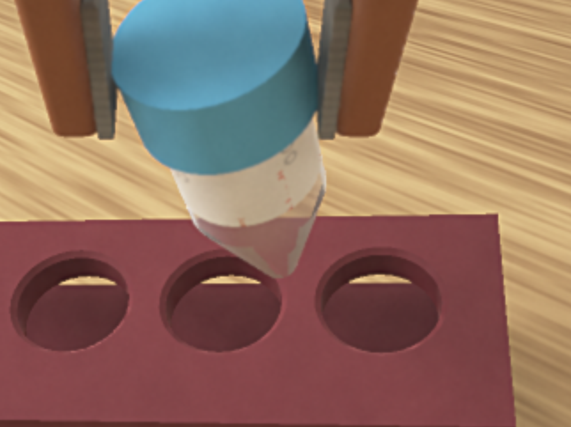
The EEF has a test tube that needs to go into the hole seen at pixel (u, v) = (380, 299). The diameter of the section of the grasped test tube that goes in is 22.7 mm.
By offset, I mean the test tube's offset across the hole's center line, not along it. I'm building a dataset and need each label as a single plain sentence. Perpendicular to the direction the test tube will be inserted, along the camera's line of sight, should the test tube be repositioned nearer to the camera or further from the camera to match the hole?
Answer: It should be repositioned further from the camera.

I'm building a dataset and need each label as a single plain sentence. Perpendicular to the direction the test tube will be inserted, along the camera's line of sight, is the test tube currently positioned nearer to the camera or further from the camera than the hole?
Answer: It is positioned nearer to the camera.

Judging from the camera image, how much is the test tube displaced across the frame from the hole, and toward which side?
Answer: 18.3 mm toward the left

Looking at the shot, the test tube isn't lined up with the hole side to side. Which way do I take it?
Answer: Right

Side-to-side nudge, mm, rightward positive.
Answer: 18.3 mm

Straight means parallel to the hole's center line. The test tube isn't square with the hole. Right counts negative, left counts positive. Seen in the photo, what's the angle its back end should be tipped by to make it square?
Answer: -8°
